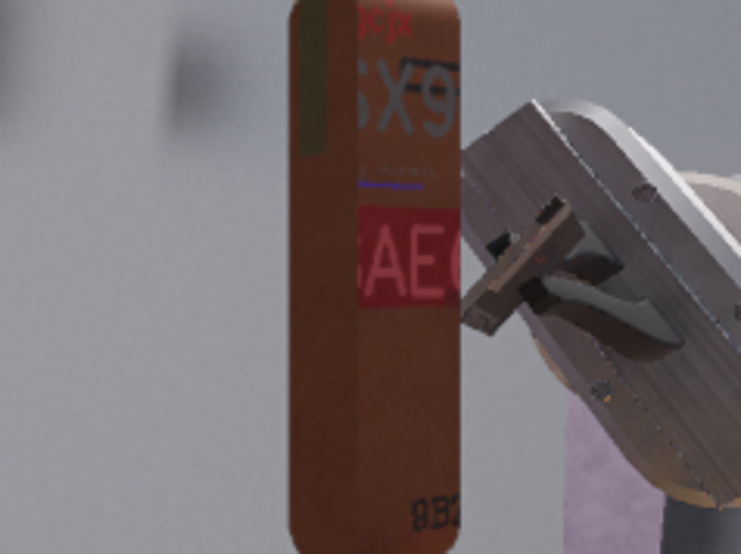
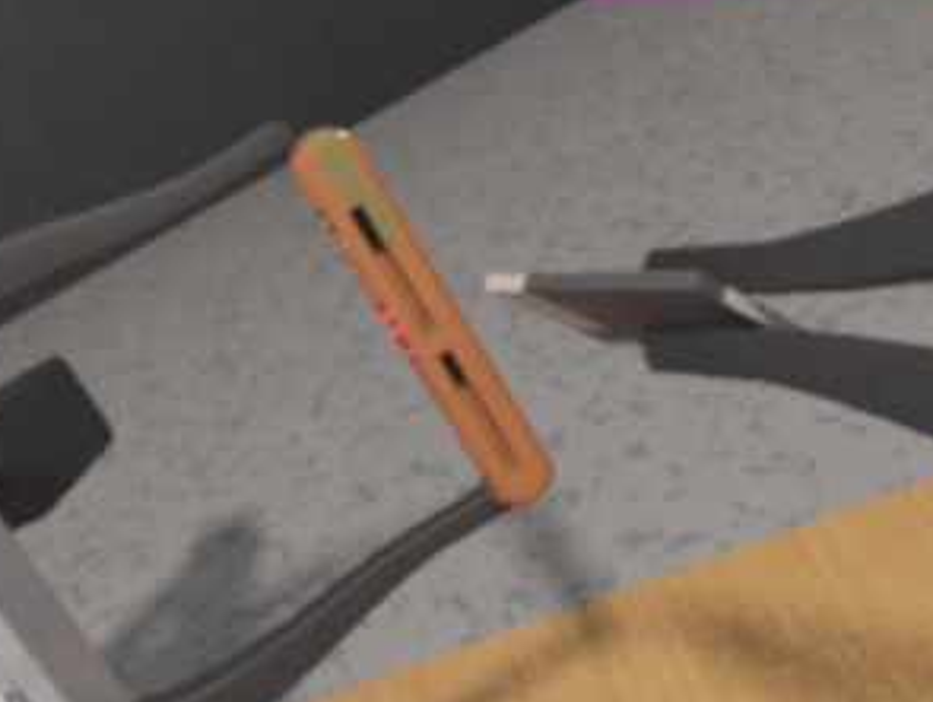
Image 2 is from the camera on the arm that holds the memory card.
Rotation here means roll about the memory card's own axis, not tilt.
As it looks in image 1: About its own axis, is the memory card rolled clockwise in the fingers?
No

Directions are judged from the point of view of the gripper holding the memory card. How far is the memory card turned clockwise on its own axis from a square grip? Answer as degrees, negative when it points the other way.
17

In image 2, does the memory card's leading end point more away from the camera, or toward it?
Away

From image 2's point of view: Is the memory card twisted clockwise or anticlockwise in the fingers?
Clockwise

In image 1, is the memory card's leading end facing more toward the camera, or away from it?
Toward

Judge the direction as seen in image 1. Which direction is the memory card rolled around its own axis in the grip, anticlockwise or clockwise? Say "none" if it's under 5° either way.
Anticlockwise
